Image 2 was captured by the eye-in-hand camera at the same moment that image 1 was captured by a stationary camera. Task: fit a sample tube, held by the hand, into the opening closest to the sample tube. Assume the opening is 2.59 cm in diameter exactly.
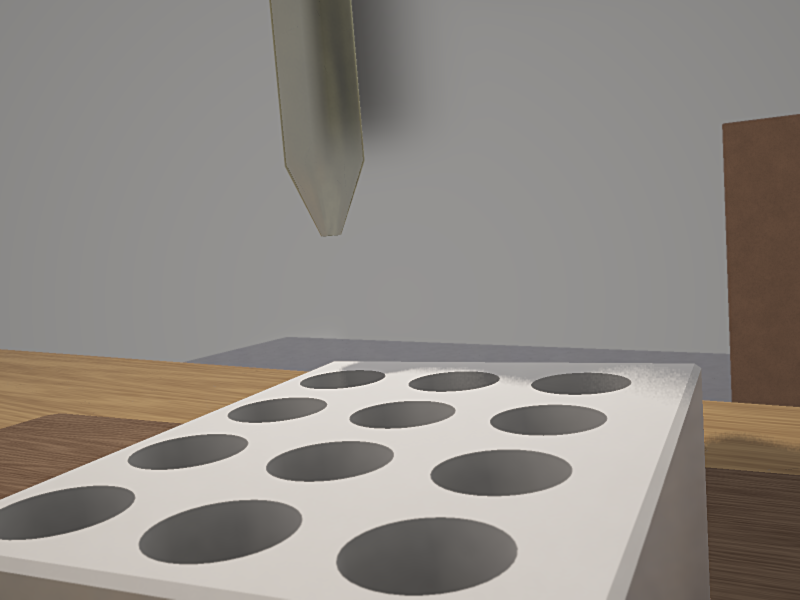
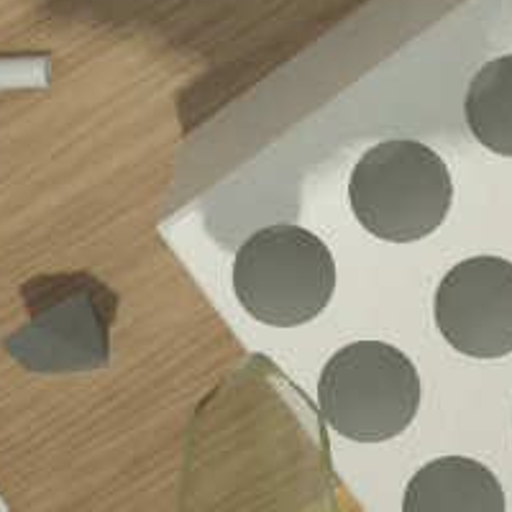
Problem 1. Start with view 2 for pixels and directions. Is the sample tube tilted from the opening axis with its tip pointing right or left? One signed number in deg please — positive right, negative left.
0

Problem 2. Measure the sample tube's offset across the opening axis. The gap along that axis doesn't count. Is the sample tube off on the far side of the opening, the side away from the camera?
No

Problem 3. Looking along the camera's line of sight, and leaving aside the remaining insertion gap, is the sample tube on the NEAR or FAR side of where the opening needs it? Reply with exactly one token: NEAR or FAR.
NEAR
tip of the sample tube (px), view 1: [331, 235]
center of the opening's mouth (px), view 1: [342, 379]
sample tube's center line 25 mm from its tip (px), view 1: [323, 152]
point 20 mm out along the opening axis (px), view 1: [337, 313]
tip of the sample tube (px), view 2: [256, 367]
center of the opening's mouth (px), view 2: [284, 276]
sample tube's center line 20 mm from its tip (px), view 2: [256, 439]
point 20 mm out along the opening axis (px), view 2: [287, 319]
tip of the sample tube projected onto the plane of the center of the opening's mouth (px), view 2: [256, 262]
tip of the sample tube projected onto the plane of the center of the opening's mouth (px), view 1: [343, 374]
